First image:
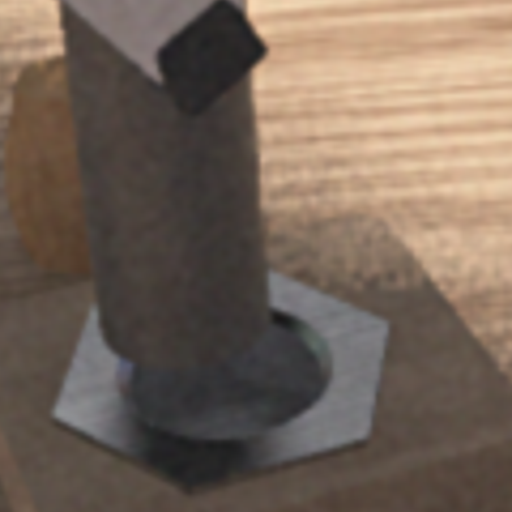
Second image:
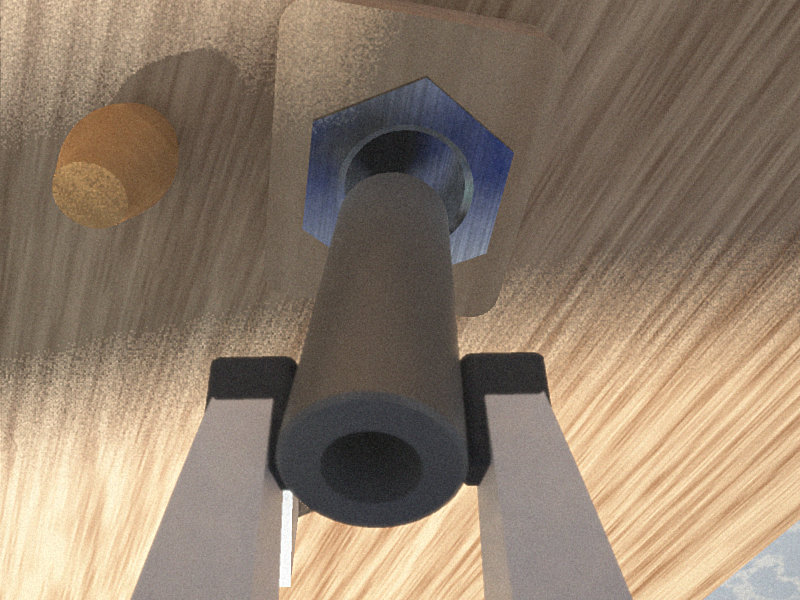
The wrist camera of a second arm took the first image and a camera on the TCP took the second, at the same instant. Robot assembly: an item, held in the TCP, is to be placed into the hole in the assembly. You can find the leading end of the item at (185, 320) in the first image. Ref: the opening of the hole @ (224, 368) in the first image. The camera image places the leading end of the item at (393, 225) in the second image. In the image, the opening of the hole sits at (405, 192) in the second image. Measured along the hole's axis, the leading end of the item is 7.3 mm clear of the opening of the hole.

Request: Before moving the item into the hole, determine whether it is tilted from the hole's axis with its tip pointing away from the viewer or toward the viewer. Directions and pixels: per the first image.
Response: toward
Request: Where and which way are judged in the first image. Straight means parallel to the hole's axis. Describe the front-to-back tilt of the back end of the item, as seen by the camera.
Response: Leaning away from the camera
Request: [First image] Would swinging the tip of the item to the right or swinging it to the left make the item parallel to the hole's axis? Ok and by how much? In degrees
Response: left, 1°
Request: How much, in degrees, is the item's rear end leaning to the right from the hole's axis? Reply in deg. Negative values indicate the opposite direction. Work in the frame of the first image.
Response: -1
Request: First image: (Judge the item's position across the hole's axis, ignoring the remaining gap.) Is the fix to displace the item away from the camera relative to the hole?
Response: No
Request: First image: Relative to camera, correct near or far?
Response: Near
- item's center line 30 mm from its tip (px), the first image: (163, 105)
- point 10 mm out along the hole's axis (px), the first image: (219, 304)
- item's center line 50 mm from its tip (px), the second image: (377, 397)
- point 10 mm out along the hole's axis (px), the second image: (407, 214)
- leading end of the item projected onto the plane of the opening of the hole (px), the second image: (392, 208)
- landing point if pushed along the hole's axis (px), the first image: (189, 367)
